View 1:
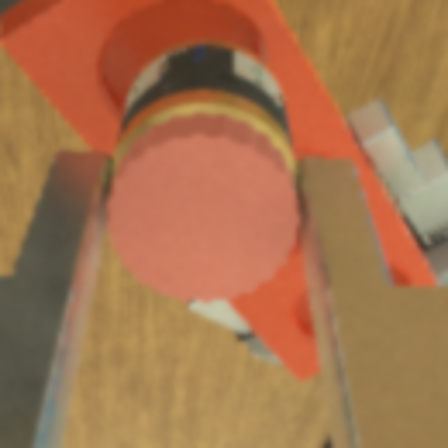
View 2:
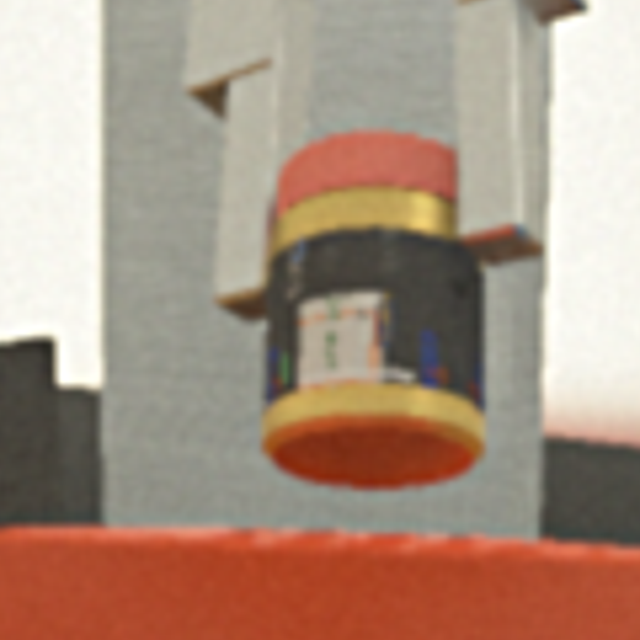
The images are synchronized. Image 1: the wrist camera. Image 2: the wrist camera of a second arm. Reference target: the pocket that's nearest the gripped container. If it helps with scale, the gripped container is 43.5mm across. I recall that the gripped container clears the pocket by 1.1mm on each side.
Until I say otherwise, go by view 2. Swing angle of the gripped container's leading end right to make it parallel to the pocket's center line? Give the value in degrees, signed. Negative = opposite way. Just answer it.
-1
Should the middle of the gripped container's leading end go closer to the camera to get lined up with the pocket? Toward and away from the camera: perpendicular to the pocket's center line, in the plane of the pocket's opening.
no
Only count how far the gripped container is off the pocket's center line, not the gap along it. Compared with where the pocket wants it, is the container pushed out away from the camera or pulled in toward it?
Pulled in
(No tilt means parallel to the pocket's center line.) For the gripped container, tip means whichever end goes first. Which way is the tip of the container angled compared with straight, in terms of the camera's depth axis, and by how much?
Toward the camera, 15°
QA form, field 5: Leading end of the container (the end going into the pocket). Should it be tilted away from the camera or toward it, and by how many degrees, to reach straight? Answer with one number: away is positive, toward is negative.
15°
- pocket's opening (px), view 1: (183, 71)
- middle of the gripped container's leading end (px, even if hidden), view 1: (205, 111)
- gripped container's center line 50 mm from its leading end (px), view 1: (203, 198)
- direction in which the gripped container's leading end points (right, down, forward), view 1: [-0.03, -0.45, 0.89]
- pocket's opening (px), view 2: (361, 533)
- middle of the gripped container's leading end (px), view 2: (373, 460)
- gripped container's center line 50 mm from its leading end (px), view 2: (377, 229)
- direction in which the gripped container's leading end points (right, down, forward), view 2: [0.00, 0.98, -0.22]
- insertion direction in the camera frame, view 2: [-0.04, 1.00, 0.04]
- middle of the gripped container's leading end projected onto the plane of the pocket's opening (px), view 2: (370, 534)
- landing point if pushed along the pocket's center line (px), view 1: (199, 83)
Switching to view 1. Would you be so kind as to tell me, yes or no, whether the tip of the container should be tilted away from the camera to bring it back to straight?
No
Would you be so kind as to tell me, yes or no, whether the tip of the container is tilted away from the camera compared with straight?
Yes
